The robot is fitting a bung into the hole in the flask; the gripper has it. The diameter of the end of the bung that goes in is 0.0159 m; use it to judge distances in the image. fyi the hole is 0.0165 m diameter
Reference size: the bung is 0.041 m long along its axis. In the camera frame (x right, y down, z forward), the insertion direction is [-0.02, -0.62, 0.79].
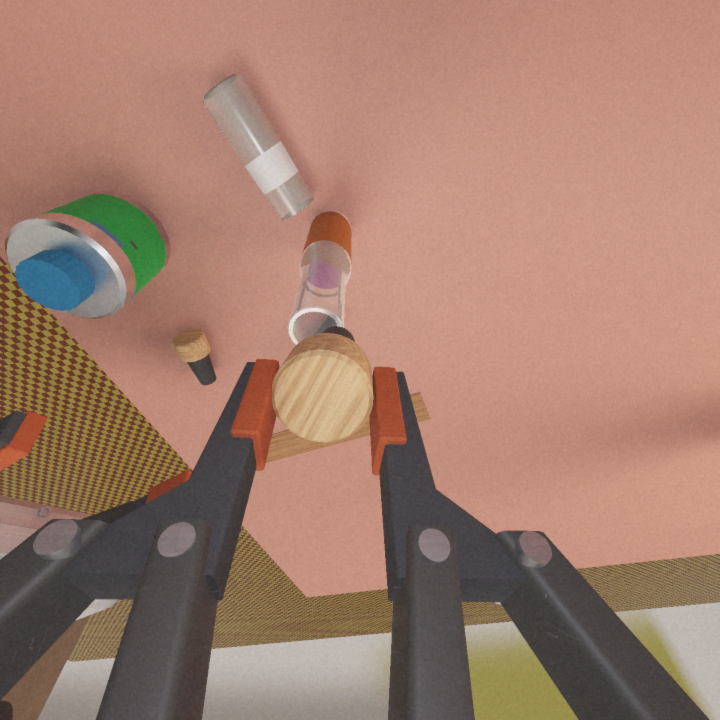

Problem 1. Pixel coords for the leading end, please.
[336, 344]
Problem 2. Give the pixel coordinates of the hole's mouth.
[315, 331]
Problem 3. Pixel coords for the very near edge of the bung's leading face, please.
[339, 326]
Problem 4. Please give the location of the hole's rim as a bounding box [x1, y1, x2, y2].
[292, 311, 338, 350]
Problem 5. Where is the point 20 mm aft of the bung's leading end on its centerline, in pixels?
[330, 365]
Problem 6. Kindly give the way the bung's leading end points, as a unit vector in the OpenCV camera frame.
[0.00, -0.34, 0.94]
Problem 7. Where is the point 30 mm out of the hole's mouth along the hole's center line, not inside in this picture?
[307, 388]
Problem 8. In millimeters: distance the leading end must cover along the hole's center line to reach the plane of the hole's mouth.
11 mm
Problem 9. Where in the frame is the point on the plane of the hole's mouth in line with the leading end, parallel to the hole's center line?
[337, 326]
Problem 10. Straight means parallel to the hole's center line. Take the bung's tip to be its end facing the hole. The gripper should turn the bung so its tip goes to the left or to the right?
So the tip goes to the left.
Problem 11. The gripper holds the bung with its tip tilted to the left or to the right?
The tip is tilted to the right.
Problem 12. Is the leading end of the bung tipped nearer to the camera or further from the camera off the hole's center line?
further
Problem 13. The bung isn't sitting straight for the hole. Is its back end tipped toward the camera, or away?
Toward
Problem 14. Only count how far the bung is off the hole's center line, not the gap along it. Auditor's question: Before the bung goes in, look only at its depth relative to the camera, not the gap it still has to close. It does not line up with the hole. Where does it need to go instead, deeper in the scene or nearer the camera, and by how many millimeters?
Deeper in the scene, 3 mm
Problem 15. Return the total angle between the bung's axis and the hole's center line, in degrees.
19
